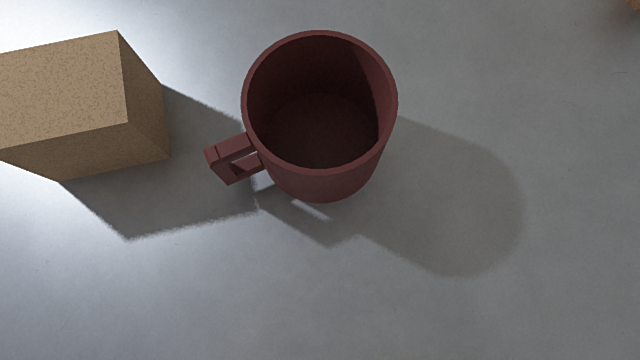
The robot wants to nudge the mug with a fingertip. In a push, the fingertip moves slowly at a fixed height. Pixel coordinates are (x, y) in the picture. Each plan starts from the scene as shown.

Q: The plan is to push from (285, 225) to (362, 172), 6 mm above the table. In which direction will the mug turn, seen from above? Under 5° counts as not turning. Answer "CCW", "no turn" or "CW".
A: CCW

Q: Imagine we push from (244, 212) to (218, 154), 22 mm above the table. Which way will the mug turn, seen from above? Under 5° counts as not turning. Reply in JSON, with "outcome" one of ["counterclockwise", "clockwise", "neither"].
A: {"outcome": "clockwise"}

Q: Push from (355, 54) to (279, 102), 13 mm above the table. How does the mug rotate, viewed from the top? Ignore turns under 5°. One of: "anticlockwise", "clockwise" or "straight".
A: anticlockwise

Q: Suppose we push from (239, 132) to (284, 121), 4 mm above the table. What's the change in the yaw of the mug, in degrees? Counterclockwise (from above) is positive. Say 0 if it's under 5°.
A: -17

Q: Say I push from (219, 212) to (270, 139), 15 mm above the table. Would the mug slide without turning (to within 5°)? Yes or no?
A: No

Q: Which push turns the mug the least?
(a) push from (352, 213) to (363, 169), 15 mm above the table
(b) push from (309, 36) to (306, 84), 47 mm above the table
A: (b)
